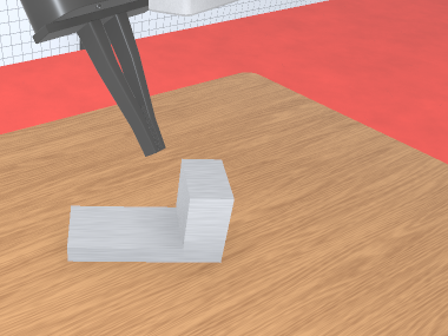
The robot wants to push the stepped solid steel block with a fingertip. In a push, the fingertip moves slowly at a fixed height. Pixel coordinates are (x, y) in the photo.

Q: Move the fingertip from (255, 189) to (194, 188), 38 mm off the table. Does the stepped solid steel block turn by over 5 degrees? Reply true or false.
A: true
